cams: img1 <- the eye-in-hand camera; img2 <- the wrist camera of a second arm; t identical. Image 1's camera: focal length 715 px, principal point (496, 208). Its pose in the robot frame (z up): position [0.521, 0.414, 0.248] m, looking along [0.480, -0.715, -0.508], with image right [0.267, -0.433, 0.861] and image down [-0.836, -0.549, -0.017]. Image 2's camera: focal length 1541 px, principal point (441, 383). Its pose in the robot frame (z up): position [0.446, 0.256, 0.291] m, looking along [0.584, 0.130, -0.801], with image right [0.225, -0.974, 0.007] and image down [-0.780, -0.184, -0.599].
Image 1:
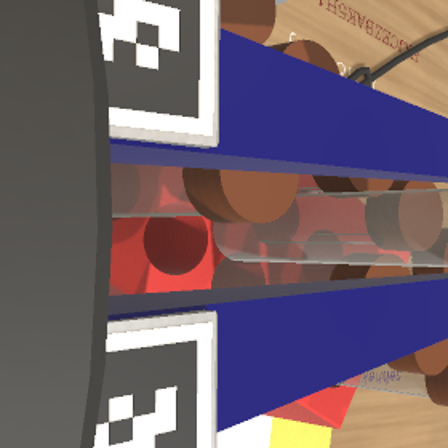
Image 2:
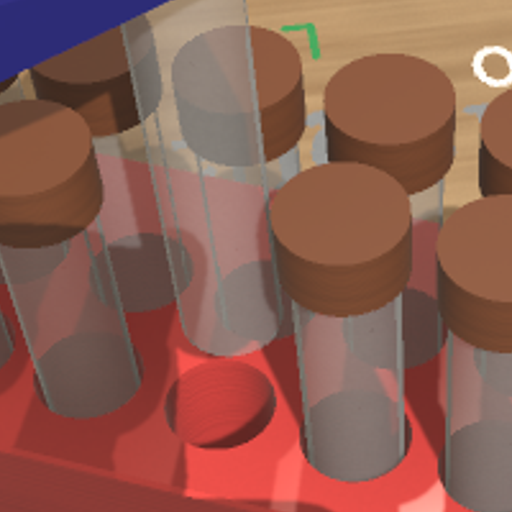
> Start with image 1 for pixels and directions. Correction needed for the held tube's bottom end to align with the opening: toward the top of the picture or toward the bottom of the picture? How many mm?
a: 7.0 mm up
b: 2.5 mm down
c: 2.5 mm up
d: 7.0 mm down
b
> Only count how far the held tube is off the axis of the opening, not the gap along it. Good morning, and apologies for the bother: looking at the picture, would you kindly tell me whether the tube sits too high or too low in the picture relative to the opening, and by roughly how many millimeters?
Too high, by 2.5 mm
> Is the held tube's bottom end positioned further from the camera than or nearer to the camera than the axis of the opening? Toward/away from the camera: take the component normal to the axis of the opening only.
further
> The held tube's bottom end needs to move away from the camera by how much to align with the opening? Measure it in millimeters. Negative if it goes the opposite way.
-4.3
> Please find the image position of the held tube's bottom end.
(237, 228)
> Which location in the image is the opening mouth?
(177, 238)
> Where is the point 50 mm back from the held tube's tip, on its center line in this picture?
(407, 227)
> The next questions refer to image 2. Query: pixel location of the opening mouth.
(220, 403)
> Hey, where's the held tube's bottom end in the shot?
(233, 320)
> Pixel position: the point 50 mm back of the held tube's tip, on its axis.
(192, 65)
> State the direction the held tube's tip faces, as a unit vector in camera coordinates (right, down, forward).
[-0.01, 0.60, 0.80]
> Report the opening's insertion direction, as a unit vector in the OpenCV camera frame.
[-0.01, 0.60, 0.80]
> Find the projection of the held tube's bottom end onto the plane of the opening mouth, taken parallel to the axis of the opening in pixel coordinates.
(243, 385)
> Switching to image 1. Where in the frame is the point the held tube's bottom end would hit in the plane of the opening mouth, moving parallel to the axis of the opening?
(193, 228)
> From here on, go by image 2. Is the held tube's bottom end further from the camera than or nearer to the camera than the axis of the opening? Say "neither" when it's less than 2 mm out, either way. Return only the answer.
further
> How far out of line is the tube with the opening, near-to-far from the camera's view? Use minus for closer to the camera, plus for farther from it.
+2.9 mm
